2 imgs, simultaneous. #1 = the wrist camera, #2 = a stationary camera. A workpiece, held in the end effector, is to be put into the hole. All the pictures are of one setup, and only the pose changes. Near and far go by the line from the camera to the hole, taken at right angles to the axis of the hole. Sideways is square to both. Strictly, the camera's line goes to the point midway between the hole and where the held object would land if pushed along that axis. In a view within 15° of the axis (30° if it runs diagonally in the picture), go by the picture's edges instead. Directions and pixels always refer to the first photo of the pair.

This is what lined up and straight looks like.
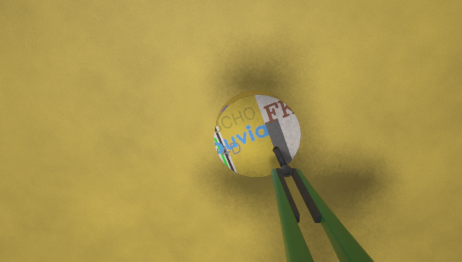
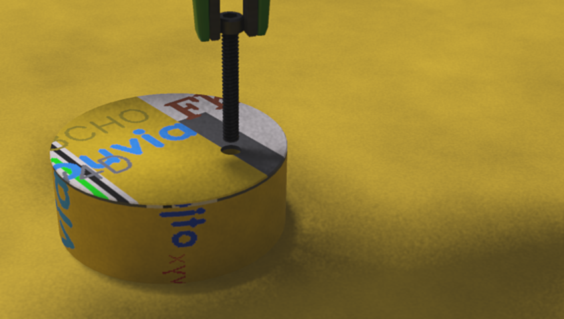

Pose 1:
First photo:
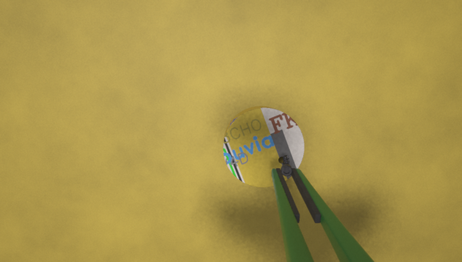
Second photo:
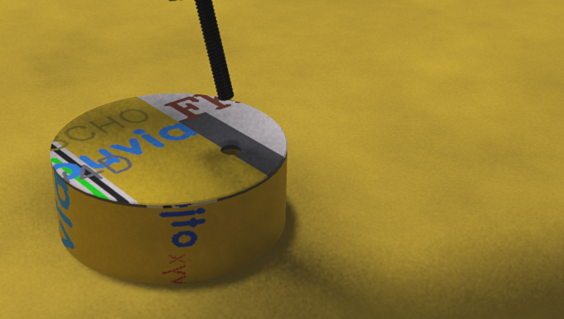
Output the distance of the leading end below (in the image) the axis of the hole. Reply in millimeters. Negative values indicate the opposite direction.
-4.7
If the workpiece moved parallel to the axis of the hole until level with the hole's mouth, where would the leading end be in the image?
[282, 153]

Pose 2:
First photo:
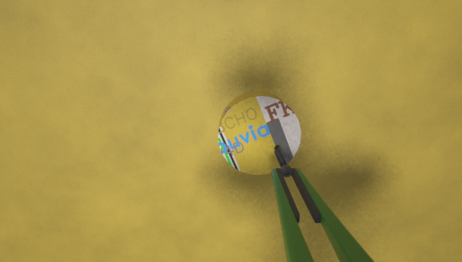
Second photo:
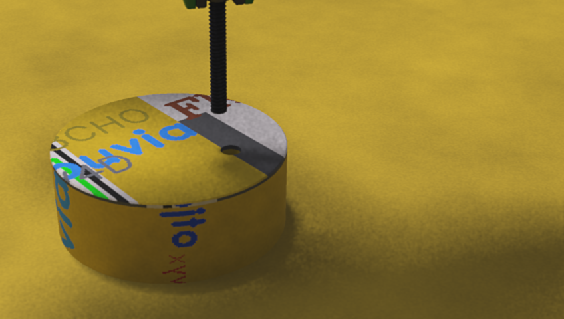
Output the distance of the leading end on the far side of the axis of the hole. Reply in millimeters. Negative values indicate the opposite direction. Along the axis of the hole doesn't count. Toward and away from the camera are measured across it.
-2.5
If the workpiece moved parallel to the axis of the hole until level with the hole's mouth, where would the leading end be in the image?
[274, 146]
